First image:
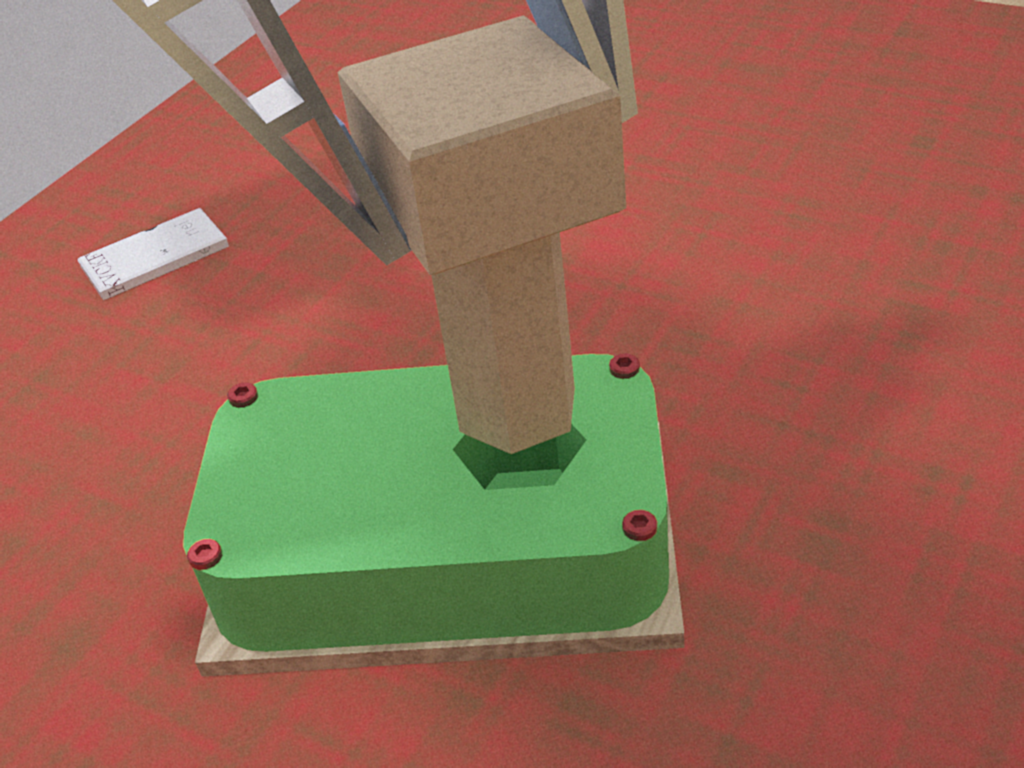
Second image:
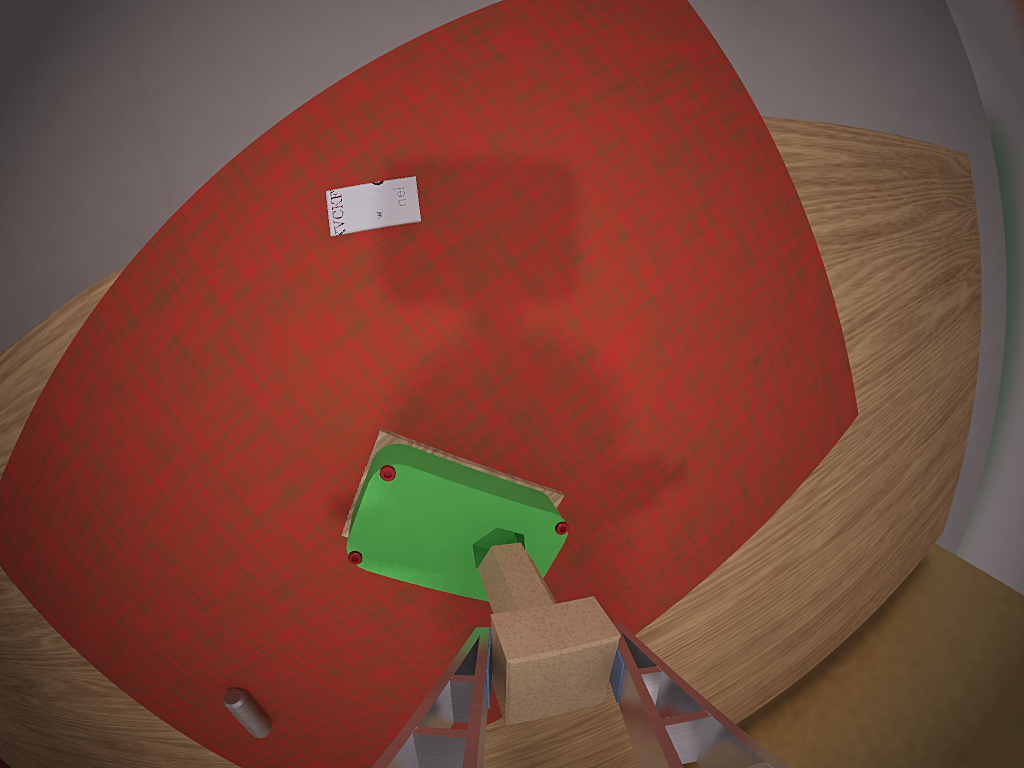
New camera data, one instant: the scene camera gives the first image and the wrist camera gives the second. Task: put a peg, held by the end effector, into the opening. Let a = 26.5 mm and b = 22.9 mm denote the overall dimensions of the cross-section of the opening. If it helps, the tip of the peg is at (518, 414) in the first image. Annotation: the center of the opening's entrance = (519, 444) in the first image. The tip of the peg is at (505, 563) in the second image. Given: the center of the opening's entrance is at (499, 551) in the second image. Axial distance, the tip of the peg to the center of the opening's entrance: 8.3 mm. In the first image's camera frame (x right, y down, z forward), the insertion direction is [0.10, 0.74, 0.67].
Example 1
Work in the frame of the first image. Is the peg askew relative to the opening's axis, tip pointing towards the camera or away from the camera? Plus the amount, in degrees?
Towards, 2°
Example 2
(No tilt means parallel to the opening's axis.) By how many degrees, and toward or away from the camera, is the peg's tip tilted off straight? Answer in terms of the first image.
2 degrees, toward the camera.
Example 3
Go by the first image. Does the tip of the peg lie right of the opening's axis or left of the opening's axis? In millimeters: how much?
Right, 0.7 mm
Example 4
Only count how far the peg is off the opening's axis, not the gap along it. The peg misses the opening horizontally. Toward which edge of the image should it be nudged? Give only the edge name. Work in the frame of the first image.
left
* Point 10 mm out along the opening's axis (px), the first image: (514, 407)
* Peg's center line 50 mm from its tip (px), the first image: (487, 189)
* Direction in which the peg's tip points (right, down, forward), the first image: [0.11, 0.76, 0.64]
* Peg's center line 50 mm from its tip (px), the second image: (541, 643)
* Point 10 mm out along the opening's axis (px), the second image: (504, 564)
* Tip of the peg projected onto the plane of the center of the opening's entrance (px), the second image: (501, 552)
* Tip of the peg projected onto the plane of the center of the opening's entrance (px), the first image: (522, 444)
